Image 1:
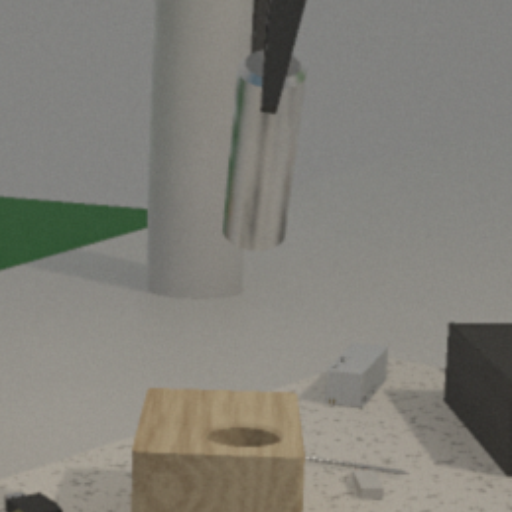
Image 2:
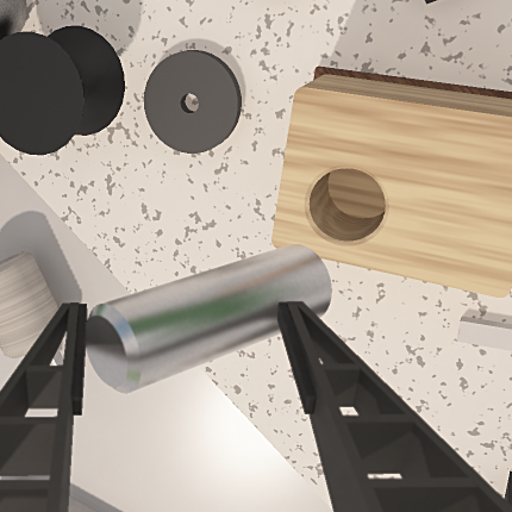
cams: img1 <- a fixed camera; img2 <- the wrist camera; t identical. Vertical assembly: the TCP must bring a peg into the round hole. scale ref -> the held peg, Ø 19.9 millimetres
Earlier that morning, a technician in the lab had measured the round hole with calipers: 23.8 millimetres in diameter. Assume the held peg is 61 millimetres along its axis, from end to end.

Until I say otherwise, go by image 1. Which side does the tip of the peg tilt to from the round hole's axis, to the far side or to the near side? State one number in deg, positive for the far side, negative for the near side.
28.1
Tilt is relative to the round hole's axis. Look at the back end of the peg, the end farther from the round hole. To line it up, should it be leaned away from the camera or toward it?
Away
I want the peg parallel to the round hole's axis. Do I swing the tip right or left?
Right
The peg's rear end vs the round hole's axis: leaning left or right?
Right
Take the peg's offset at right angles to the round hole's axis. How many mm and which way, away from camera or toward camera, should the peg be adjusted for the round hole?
4 mm toward the camera.
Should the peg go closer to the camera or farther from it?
Closer
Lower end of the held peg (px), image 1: (253, 235)
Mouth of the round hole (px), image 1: (243, 434)
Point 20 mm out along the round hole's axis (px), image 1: (245, 374)
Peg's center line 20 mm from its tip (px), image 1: (259, 183)
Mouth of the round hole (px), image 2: (345, 206)
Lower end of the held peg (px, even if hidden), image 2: (306, 280)
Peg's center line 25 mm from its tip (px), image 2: (232, 306)
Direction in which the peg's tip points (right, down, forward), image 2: [0.81, -0.26, 0.52]
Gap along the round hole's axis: 64 mm
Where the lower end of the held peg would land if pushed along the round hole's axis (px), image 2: (356, 212)
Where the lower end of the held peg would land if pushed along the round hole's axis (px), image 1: (247, 431)
